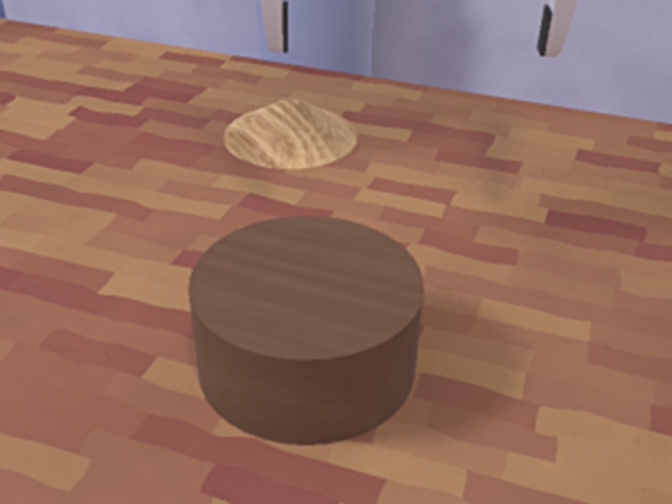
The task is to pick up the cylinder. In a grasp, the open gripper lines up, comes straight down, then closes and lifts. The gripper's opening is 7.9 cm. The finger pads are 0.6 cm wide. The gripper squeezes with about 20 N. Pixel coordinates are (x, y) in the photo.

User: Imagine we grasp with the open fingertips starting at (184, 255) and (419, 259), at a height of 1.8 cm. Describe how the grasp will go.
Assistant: It slips out as the fingers close.
